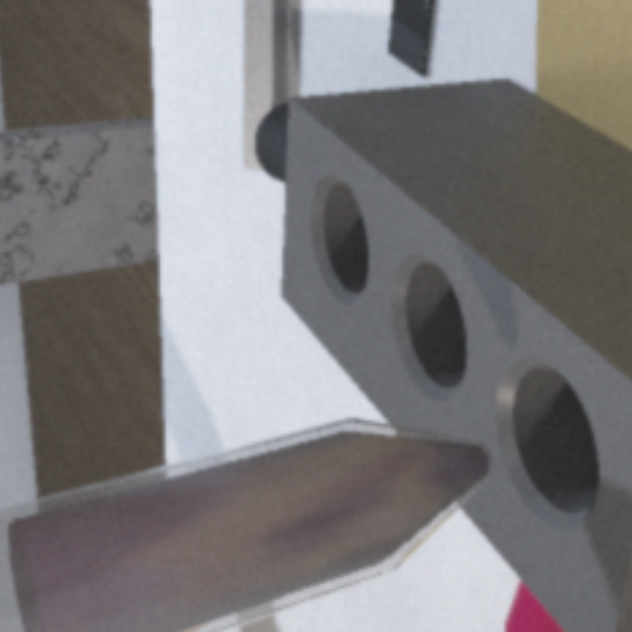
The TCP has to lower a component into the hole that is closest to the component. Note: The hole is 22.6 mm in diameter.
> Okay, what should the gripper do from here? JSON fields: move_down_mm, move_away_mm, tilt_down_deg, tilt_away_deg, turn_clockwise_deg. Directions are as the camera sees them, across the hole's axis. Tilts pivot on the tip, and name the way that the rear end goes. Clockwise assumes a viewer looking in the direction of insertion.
{"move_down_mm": 0.1, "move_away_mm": 0.0, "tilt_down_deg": -1, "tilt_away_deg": 1, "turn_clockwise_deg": 0}
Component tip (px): [484, 459]
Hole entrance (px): [544, 442]
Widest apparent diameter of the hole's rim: 151 px
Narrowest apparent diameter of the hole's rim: 79 px
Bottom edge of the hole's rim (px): [566, 516]
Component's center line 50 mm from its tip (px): [150, 560]
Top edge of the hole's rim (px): [522, 371]
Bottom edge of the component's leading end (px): [489, 477]
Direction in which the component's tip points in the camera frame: [0.85, -0.15, 0.51]
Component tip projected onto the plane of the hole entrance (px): [543, 441]
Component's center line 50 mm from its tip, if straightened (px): [149, 556]
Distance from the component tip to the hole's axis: 0.2 mm
